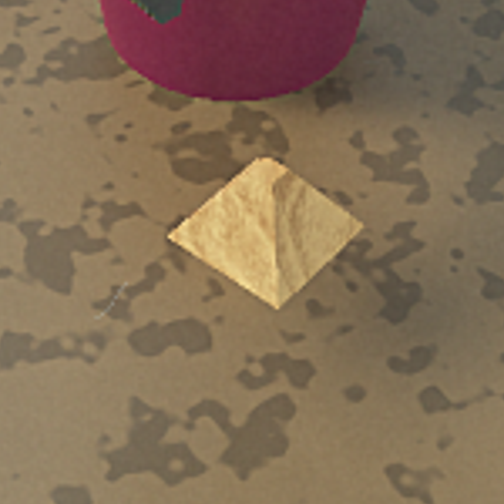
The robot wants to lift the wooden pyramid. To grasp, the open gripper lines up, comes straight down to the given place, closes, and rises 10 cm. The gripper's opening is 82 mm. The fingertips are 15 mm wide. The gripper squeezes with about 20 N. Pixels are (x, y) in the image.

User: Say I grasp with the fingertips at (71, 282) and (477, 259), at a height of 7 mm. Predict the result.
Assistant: It slips out of the fingers as they lift.
